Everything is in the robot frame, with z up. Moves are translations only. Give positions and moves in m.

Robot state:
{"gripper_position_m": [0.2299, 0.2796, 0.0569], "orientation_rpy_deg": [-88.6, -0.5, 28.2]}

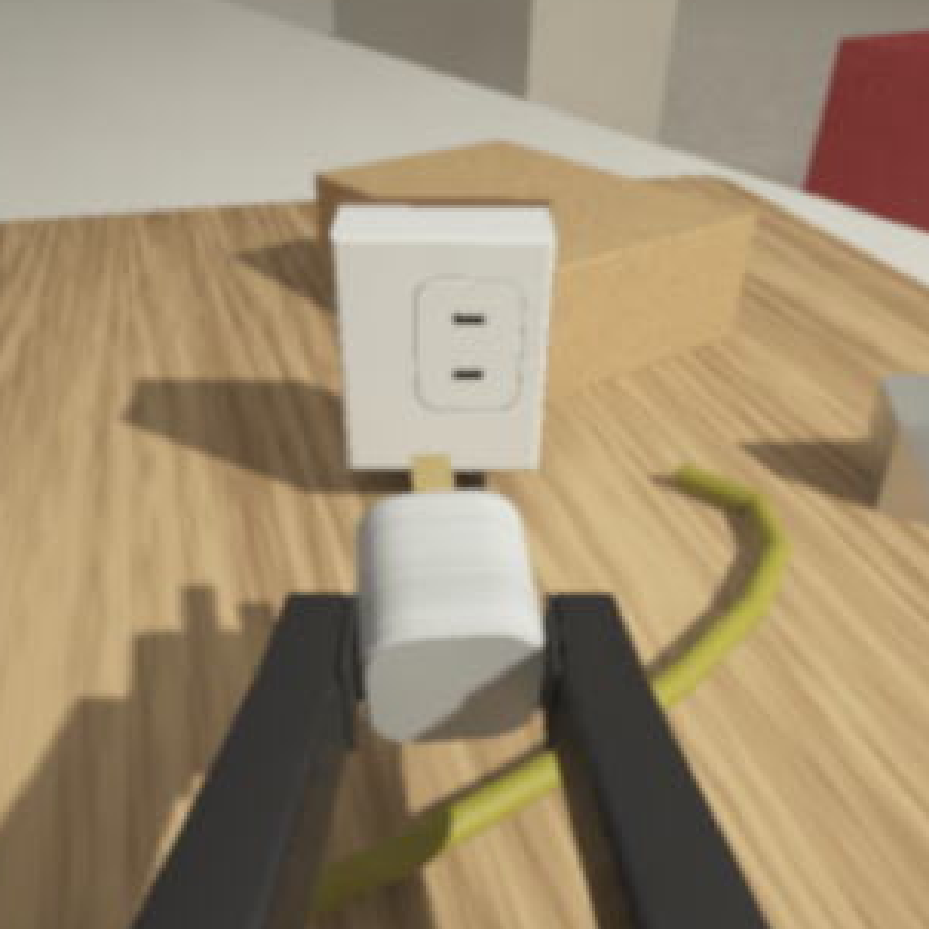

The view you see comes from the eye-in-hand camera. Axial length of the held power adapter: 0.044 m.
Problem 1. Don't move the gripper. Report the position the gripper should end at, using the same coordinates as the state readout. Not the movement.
[0.2299, 0.2796, 0.0569]
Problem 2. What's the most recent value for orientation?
[-88.6, -0.5, 28.2]
